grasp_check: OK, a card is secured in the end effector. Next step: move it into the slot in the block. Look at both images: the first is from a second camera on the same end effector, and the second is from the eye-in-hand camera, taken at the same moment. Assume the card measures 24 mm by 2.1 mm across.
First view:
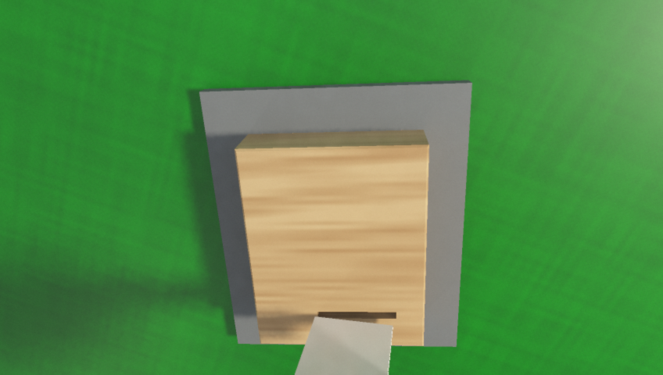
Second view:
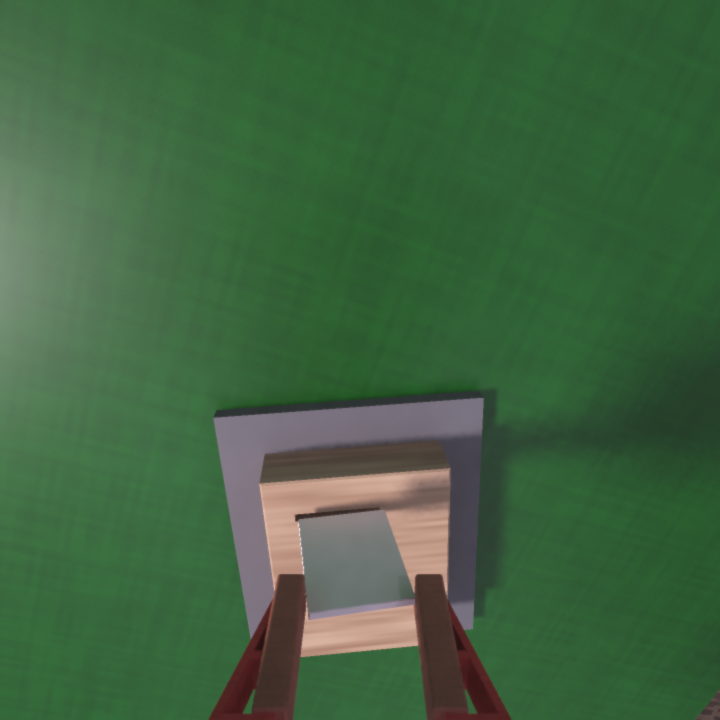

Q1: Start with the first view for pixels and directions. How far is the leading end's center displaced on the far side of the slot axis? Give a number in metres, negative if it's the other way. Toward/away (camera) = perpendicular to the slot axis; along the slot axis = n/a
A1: 0.0011
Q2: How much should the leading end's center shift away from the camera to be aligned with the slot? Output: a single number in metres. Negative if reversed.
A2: -0.0011
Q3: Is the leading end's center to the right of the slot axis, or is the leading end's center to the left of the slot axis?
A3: Left
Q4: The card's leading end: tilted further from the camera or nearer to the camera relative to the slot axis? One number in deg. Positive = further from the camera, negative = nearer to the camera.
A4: 0
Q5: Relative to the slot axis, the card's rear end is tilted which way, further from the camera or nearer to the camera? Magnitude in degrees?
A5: 0 degrees
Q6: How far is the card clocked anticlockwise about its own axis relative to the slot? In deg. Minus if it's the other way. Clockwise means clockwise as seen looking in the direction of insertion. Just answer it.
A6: -3
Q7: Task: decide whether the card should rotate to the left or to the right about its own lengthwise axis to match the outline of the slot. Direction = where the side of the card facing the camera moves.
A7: Left
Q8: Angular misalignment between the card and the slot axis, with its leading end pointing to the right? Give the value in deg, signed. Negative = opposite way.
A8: 6
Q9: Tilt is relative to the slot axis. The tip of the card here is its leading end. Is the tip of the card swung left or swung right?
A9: It's swung right.
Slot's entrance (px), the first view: (356, 315)
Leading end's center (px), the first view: (353, 323)
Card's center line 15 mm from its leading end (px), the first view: (345, 357)
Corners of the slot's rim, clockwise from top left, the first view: (317, 311), (396, 312), (396, 318), (318, 318)
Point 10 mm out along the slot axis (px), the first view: (355, 336)
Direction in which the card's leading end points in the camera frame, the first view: [0.18, -0.37, 0.91]
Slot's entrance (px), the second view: (338, 514)
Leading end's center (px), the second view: (342, 517)
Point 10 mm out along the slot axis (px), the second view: (339, 538)
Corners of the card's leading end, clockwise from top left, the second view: (298, 518), (384, 509), (384, 515), (298, 525)
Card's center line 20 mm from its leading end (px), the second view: (354, 569)
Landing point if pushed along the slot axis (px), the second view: (341, 511)
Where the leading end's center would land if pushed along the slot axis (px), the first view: (353, 317)
